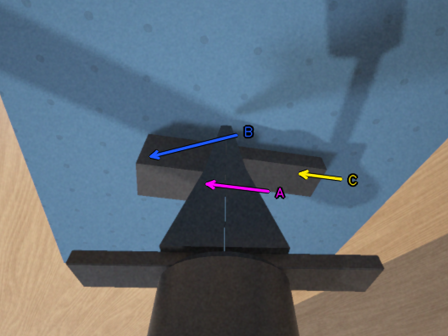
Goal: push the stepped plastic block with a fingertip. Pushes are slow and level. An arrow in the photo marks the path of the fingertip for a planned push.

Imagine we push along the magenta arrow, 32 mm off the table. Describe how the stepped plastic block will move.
It slides along with almost no turn.
